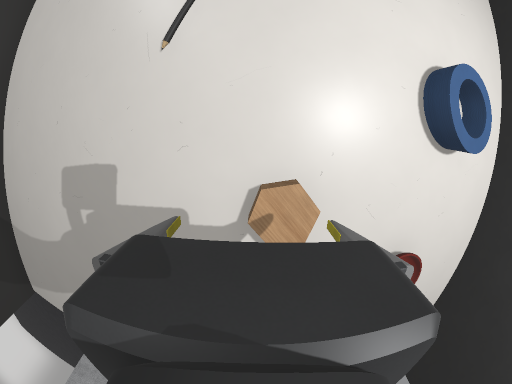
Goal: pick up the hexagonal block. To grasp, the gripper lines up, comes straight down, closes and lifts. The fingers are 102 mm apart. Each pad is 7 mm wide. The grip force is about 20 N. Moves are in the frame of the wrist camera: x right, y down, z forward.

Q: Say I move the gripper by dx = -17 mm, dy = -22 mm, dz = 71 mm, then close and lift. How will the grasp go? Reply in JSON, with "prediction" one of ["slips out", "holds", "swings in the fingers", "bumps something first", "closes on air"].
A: {"prediction": "bumps something first"}
